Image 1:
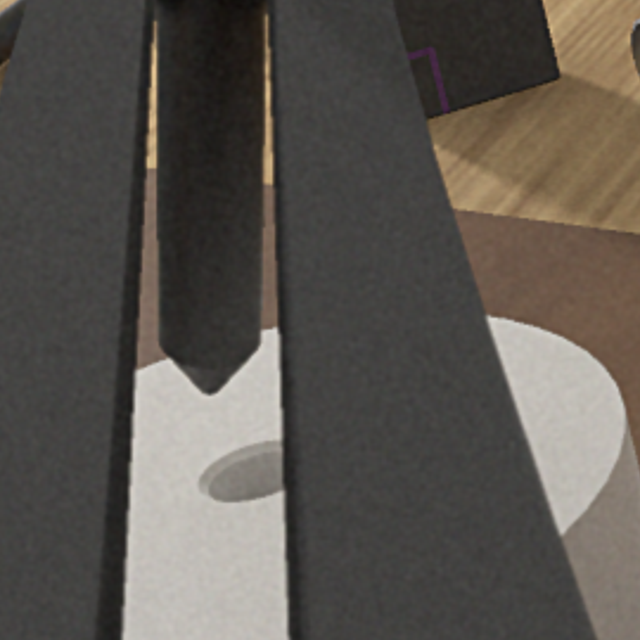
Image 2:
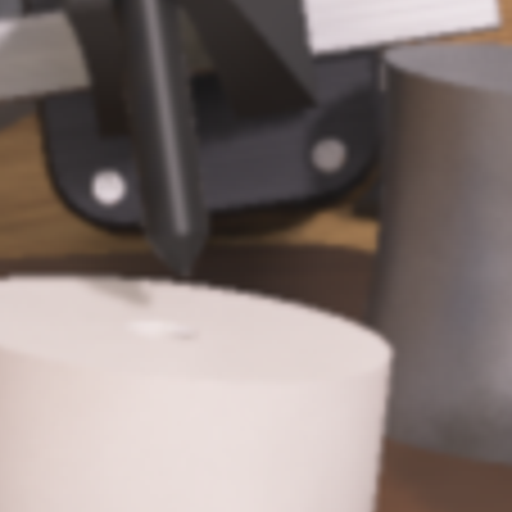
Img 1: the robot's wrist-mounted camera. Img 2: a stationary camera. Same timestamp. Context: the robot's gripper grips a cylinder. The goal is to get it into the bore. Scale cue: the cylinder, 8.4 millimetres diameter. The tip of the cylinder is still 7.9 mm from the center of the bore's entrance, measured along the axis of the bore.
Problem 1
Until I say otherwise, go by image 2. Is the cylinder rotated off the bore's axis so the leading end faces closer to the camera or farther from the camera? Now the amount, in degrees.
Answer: Closer, 14°
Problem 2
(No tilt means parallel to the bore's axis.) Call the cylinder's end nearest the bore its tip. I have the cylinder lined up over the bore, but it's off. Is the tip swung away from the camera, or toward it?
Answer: Toward the camera.
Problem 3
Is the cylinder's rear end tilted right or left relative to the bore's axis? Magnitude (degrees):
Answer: Left, 14°
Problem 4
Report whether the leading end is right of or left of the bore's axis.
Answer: Right
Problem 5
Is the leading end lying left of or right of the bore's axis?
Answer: Right
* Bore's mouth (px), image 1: (257, 470)
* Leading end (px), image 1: (209, 388)
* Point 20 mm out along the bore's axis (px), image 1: (196, 244)
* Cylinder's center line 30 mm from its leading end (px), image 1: (211, 64)
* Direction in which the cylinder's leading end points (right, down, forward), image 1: [-0.01, 0.92, 0.38]
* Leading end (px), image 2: (182, 273)
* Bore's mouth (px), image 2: (161, 330)
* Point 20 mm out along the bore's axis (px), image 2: (177, 181)
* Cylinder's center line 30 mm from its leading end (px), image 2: (151, 47)
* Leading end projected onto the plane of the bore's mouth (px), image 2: (176, 331)
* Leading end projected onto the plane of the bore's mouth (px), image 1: (233, 477)
